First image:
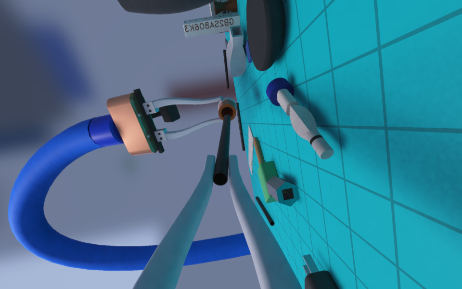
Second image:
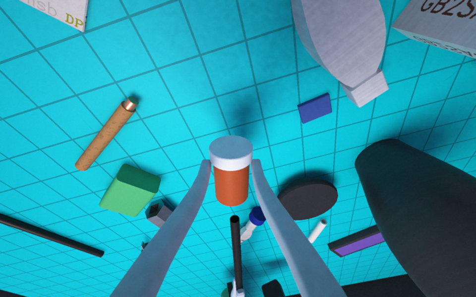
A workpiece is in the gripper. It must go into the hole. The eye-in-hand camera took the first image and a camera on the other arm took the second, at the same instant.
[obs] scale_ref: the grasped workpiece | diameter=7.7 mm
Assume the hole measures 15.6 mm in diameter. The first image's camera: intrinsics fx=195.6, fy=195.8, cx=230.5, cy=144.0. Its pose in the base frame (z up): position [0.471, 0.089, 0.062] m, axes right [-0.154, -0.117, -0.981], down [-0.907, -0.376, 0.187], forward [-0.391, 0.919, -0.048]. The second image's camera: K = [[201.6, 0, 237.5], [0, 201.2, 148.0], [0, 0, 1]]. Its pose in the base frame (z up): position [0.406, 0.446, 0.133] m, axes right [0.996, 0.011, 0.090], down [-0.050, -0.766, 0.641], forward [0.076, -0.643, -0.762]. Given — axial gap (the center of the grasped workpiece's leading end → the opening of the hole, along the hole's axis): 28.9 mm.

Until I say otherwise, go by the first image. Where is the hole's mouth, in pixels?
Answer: (227, 112)
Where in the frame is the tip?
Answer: (227, 117)
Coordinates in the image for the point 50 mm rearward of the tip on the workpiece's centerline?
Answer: (225, 130)
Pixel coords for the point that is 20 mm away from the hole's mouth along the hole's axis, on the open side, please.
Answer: (227, 117)
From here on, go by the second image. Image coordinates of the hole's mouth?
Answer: (231, 193)
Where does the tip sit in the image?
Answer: (234, 219)
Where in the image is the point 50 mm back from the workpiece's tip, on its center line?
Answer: (237, 254)
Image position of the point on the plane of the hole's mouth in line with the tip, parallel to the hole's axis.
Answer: (234, 192)
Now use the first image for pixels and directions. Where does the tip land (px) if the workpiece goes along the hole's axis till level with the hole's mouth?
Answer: (227, 111)
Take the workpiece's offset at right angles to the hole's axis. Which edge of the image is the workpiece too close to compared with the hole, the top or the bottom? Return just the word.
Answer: top
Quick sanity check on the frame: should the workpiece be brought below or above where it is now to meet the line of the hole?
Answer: Below
